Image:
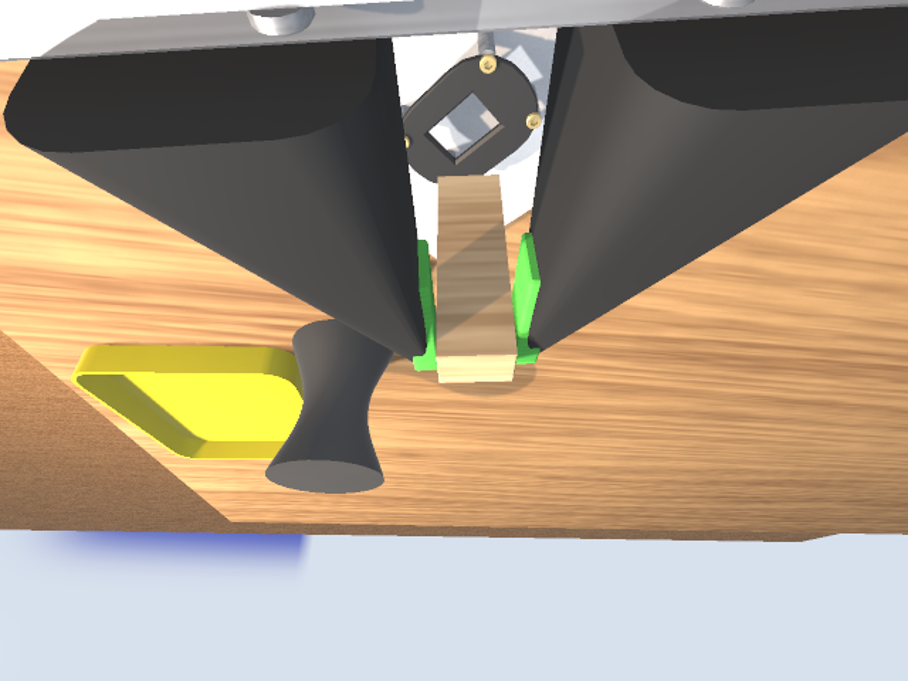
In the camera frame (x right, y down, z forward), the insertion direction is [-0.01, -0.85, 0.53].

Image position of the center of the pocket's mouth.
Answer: [463, 130]
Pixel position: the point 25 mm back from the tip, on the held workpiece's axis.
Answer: [471, 254]
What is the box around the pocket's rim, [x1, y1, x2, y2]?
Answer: [427, 94, 500, 162]
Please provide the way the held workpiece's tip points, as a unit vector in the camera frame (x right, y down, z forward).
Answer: [-0.01, -0.85, 0.53]
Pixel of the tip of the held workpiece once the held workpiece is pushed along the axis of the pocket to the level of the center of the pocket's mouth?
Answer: [465, 132]
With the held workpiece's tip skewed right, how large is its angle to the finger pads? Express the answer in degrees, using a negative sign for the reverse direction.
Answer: 3
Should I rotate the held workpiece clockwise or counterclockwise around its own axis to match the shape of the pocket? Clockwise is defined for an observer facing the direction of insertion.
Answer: counterclockwise
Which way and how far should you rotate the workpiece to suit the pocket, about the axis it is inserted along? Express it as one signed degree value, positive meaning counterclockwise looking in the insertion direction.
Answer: +41°
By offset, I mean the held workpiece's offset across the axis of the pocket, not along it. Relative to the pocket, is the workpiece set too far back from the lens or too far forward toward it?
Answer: Too far back from the lens, 0.8 mm.
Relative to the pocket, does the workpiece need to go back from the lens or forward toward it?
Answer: Forward toward the lens, 0.8 mm.
